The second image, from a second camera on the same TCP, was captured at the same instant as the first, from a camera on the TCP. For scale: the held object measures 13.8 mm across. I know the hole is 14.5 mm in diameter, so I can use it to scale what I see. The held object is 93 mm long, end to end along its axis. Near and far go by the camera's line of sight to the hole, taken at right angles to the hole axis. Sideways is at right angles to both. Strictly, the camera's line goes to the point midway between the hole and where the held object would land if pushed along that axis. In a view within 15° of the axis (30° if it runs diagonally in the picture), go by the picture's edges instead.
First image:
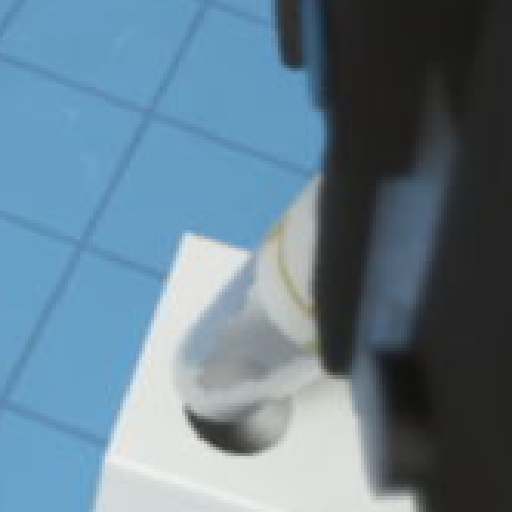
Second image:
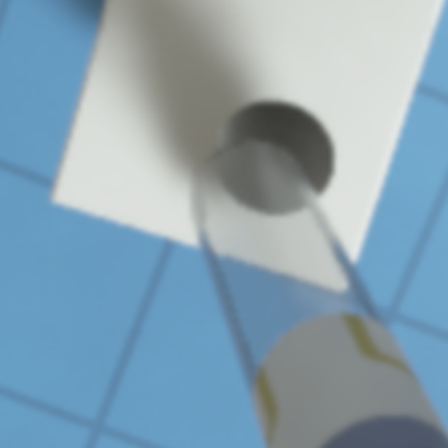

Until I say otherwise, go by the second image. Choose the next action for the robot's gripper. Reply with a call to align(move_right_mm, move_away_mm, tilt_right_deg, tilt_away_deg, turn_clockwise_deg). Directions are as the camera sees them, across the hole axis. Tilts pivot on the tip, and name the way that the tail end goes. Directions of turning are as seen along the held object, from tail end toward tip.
align(1.4, -3.4, -16, 9, 0)
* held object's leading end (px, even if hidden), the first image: (222, 369)
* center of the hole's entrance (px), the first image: (238, 404)
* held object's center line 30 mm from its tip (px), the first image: (283, 317)
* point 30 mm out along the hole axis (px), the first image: (287, 278)
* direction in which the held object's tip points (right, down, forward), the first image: [-0.20, 0.22, 0.95]
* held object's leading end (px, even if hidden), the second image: (247, 195)
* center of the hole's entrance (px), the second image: (274, 158)
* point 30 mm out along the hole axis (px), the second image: (230, 275)
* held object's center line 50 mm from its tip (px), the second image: (340, 407)
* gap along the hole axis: 4.7 mm
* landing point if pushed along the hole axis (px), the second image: (253, 179)
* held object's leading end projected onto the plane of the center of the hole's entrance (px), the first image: (216, 386)
